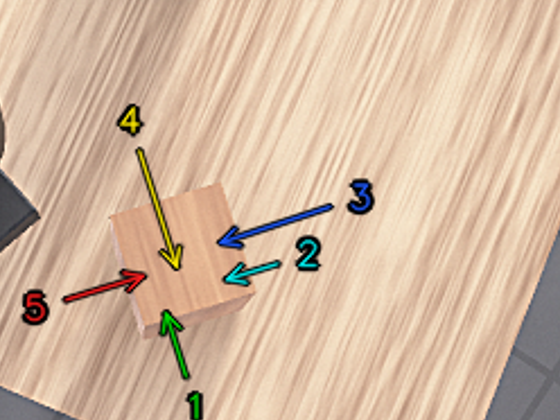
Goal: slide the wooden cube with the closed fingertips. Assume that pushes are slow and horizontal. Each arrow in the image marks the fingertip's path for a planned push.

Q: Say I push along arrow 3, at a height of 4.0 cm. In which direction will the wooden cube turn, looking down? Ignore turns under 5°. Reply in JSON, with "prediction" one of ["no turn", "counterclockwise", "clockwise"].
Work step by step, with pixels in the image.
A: The push goes from (330, 206) to (220, 242).
In the image, it goes mostly left.
The center of mass is at (179, 265). Projected to the push's height, it's at (182, 256).
The push's line passes through the center of mass.
Pushing left, through the center of mass, slides it with almost no turn.
Answer: {"prediction": "no turn"}
